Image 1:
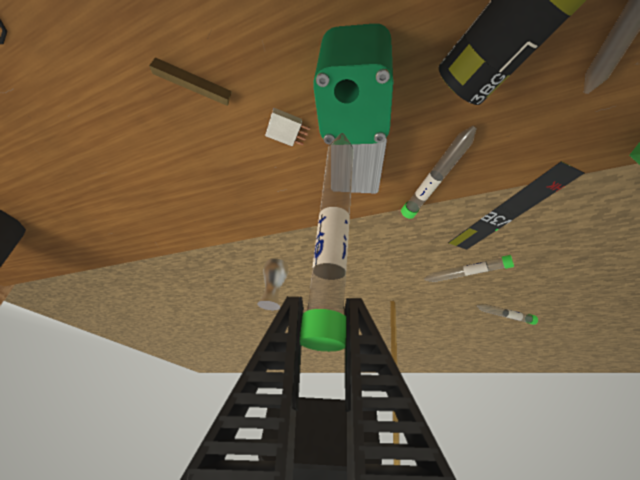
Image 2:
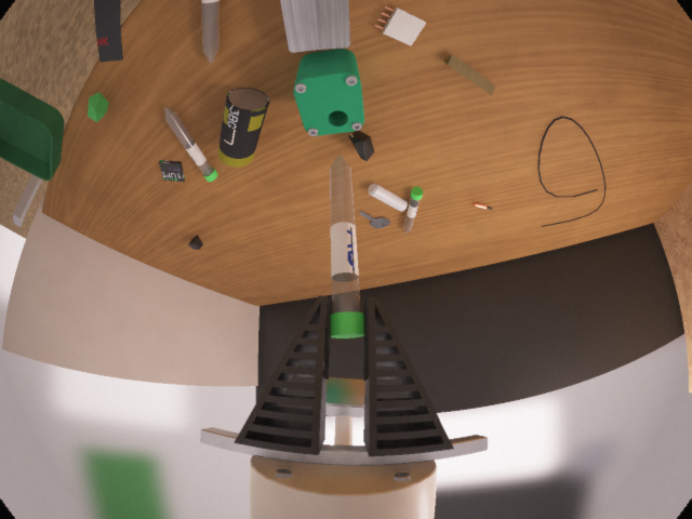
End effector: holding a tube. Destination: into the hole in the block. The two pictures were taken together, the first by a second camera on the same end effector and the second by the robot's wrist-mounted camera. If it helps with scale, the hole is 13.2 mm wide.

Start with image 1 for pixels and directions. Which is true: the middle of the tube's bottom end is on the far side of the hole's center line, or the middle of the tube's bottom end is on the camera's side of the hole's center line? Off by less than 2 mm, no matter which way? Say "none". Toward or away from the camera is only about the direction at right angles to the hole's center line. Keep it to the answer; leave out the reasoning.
none
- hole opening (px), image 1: x=346, y=91
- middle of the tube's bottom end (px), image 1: x=342, y=135
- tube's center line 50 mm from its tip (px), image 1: x=333, y=222
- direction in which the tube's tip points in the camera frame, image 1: [0.10, -0.84, 0.54]
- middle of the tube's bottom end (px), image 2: x=339, y=156
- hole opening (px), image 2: x=338, y=118
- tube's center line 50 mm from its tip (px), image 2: x=343, y=233
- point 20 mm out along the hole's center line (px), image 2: x=338, y=137
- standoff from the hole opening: 37 mm
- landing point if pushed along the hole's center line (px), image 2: x=338, y=119
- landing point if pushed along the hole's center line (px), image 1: x=346, y=90
